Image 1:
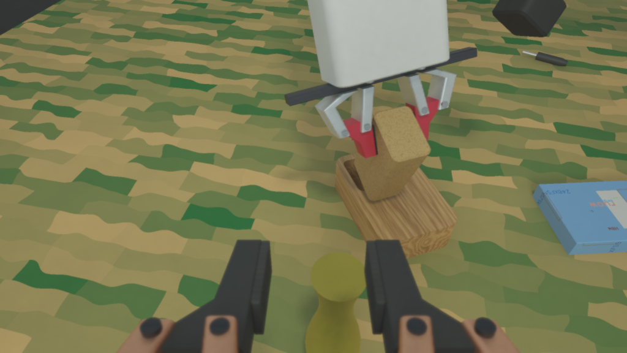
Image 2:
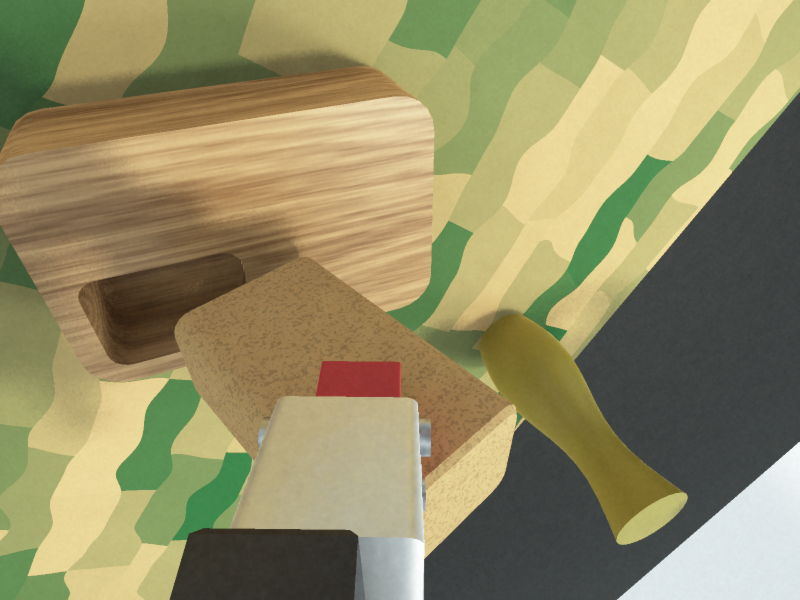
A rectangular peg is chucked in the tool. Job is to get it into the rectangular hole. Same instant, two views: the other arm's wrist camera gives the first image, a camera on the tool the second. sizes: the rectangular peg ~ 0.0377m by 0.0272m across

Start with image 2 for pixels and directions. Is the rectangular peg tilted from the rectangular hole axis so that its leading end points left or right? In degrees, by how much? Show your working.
Leading end at [255, 323]
50 mm back along its center line: [390, 450]
If it were straight, that would be at [303, 495]
The difference has a component of 96.7 px right
At about 5.33 px/mm, that's 96.7 / 5.33 = 18.1 mm
Its tail end leans asin(18.1 / 50) = 21° that way, so its leading end points left
So: left, 21°
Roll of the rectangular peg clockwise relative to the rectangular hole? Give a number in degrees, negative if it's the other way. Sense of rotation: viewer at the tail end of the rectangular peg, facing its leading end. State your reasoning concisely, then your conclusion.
Across its leading end, its midline runs from [188, 359] to [312, 292]
Matched to the rectangular hole, that would run from [188, 359] to [312, 292]
So it's rolled about 0°
So: 0
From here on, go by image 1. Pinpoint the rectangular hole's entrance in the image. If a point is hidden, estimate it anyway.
[366, 172]
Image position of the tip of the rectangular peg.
[376, 176]
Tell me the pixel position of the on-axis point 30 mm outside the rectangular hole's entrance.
[369, 144]
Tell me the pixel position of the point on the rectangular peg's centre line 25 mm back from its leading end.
[385, 161]
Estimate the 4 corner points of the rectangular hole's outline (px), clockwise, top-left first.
[341, 161], [371, 154], [391, 184], [360, 192]
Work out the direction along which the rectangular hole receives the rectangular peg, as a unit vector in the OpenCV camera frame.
[-0.02, 0.71, 0.70]
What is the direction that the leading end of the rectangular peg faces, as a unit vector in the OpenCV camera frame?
[-0.12, 0.42, 0.90]
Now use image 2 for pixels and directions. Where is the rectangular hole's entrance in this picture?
[175, 310]
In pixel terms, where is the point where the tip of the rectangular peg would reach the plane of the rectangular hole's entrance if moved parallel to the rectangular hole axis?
[247, 295]
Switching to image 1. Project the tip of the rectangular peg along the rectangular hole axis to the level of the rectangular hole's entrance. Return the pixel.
[374, 187]
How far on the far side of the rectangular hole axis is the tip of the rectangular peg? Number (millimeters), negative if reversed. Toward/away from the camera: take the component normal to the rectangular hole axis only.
-15.9
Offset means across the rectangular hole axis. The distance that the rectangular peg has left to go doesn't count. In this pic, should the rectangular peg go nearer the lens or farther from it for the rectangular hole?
Farther
